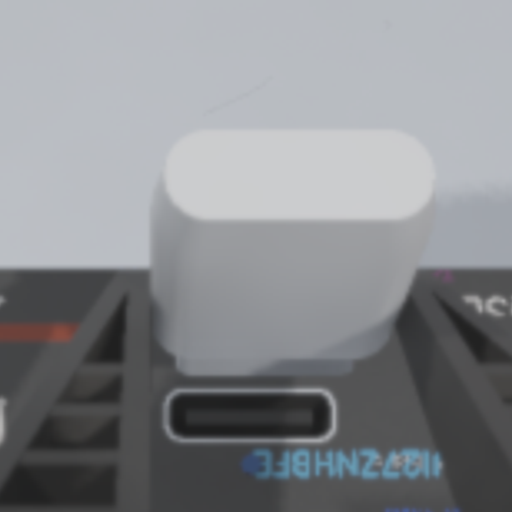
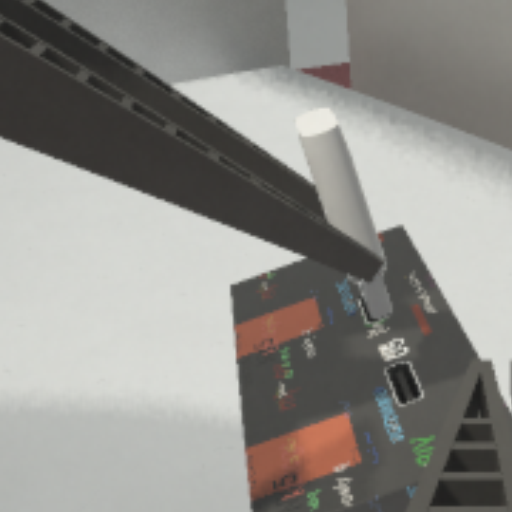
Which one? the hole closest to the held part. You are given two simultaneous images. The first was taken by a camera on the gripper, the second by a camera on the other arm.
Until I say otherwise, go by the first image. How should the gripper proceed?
It's lined up and straight, so push it straight in.
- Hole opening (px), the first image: [250, 415]
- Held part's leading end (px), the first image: [264, 352]
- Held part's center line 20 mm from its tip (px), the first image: [280, 271]
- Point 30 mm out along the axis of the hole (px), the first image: [269, 313]
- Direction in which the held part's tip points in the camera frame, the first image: [0.00, 0.34, 0.94]
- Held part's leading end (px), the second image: [376, 301]
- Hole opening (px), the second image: [403, 382]
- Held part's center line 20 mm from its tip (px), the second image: [345, 210]
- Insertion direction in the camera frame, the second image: [0.27, 0.82, 0.51]
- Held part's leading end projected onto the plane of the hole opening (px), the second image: [404, 382]
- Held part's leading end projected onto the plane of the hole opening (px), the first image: [252, 414]
